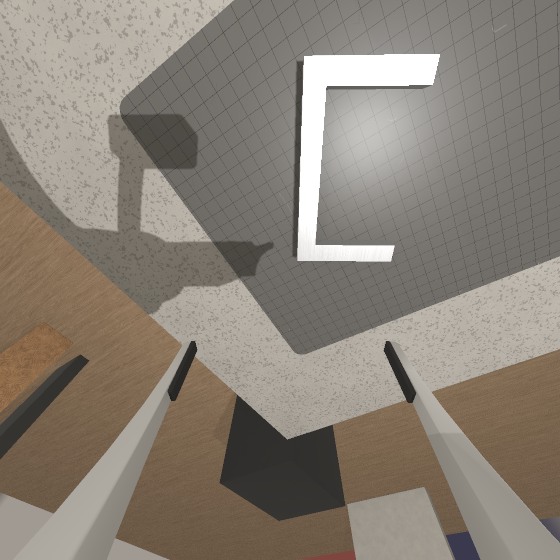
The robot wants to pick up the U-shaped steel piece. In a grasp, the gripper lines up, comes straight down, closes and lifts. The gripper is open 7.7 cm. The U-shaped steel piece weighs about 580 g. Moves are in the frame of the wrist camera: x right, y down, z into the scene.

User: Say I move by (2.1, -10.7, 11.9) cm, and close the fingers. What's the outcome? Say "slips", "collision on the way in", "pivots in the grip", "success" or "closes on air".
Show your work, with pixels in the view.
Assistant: Open fingertips: (264, 191) and (351, 189)
Their height above the table: 0.6 cm
Way in: clear.
The fingers overlap it by 0.8 cm from their tips.
Width at the pads: 1.6 cm
Once gripped, the pads press on it head-on.
Weight: about 580 g
Center of mass: (335, 175), 2.6 cm horizontally from the middle of where it's gripped
The pads can hold that.
Answer: success
